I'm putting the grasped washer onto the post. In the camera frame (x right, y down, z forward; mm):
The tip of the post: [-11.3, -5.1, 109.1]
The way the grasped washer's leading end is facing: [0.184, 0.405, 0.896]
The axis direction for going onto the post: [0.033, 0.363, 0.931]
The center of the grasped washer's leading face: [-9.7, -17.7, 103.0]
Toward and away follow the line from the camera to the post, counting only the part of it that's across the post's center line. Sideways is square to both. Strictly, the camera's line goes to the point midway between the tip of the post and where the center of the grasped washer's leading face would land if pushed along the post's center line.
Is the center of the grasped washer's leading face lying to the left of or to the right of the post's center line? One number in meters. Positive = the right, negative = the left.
0.0044
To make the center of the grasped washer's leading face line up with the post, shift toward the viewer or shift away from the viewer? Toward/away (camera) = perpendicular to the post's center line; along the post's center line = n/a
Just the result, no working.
toward
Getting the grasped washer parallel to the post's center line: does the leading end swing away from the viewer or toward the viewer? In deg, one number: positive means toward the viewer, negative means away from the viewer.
-5
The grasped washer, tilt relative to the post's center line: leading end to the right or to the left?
right
